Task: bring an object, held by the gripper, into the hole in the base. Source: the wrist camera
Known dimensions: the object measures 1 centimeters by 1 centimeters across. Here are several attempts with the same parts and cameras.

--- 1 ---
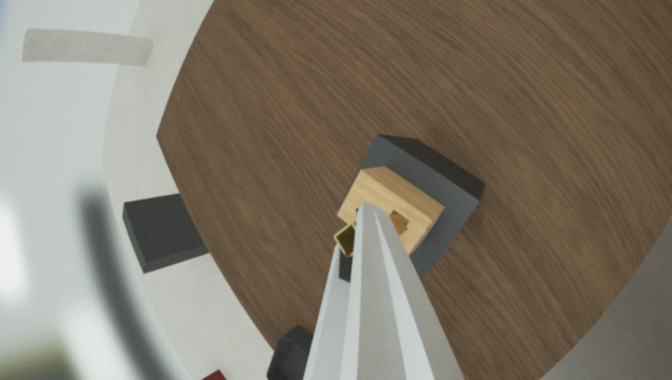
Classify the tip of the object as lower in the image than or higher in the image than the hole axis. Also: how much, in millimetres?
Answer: lower, 1 mm
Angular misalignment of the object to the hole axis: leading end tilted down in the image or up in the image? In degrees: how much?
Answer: down, 8°
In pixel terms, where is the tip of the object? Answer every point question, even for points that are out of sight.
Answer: (395, 226)
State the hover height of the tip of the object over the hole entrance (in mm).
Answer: 5 mm

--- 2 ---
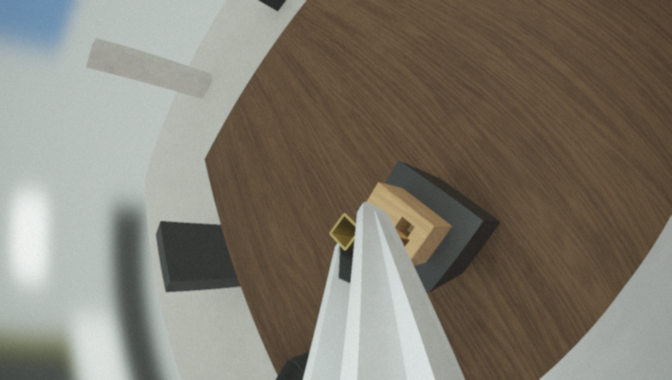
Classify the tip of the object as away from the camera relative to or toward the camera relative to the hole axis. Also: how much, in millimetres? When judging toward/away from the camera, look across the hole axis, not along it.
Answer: toward, 8 mm
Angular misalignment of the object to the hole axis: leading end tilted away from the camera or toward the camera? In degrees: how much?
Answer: away, 5°
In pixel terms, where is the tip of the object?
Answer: (397, 241)
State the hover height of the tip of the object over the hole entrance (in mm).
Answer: 24 mm

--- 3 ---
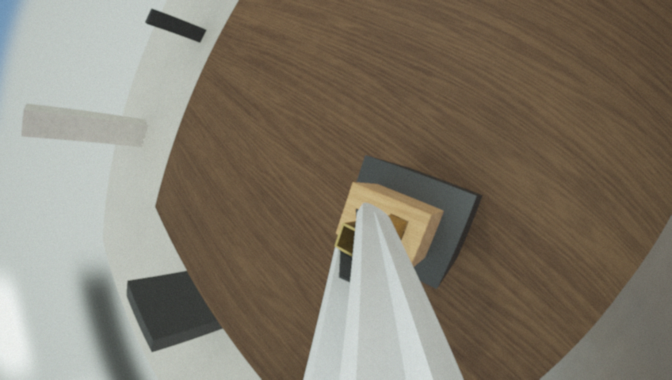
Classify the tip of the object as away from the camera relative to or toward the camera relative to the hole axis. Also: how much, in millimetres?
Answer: 0 mm
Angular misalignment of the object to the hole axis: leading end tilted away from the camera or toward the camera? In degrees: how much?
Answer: 0°
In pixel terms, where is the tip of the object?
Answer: (395, 226)
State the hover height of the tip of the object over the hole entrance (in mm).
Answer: 1 mm

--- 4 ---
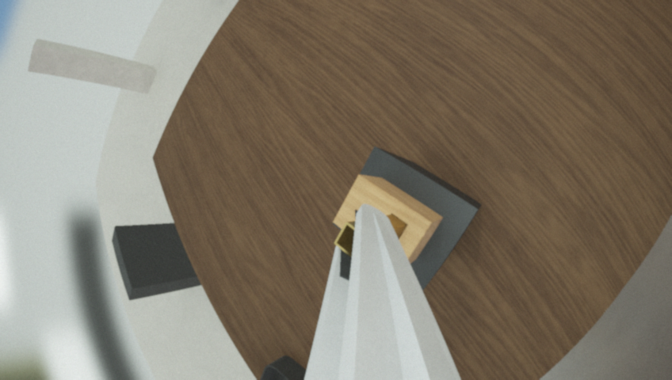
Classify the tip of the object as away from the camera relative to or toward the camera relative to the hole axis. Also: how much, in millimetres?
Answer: 0 mm
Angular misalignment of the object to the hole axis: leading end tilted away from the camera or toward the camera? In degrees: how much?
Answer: 0°
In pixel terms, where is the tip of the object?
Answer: (394, 227)
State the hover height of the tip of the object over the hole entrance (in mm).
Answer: 0 mm

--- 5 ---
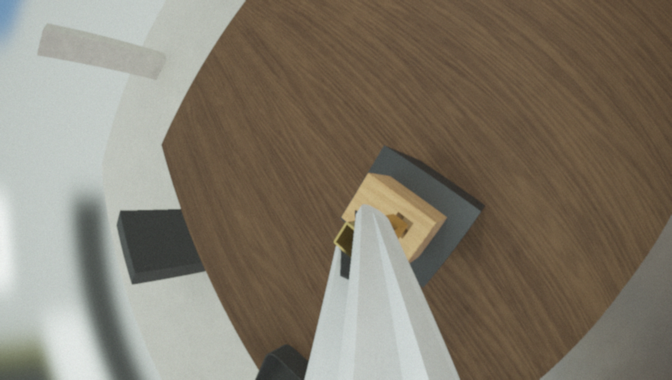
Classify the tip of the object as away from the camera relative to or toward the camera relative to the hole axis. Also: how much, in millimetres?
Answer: 0 mm
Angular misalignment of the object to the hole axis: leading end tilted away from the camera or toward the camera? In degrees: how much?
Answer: 0°
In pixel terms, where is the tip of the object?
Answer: (395, 226)
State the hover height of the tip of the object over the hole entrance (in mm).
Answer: 8 mm
